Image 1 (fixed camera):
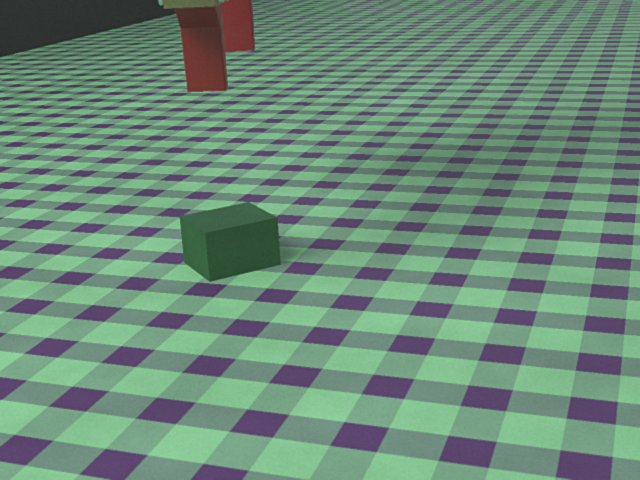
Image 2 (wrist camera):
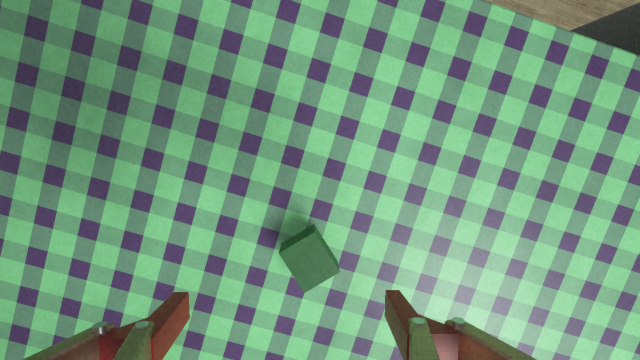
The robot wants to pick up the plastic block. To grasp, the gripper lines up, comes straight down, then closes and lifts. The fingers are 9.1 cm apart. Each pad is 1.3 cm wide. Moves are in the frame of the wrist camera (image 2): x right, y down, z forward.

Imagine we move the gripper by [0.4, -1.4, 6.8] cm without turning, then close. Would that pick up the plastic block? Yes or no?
Yes

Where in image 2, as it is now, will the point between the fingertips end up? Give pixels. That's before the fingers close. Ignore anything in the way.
[303, 245]

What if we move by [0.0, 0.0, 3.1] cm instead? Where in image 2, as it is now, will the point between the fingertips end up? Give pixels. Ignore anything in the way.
[292, 284]

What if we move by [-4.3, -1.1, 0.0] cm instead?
[195, 280]

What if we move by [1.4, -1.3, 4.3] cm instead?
[318, 255]
